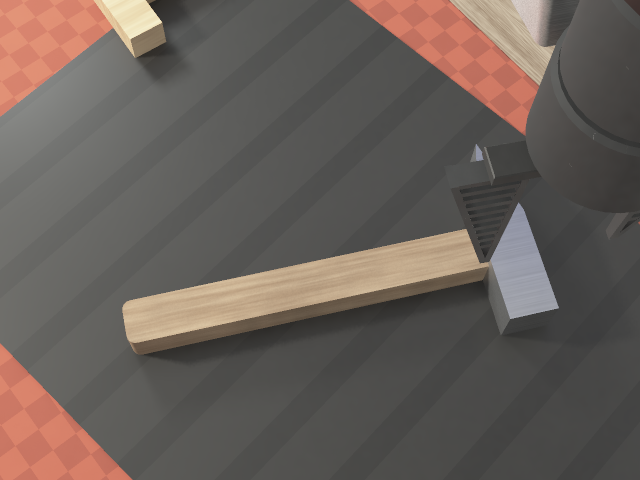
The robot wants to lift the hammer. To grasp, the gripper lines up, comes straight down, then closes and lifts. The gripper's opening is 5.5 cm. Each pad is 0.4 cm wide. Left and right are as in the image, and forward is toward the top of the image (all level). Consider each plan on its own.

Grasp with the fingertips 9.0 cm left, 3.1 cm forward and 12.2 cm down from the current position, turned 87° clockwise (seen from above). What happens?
It swings in the fingers, since they grip too far from its center of mass.

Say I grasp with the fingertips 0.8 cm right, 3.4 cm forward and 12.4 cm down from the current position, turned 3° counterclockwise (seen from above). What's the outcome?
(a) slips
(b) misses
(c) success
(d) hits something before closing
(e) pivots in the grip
c

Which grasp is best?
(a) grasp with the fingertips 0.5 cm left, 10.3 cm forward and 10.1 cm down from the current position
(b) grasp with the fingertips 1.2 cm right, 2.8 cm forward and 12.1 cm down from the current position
(b)

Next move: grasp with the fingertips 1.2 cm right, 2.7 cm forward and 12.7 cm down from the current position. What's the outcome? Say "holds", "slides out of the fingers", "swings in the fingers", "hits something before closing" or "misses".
holds

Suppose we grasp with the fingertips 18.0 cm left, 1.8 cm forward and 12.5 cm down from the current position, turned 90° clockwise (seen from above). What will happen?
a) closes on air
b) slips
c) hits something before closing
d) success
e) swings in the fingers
e

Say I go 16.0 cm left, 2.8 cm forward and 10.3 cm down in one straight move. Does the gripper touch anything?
No.
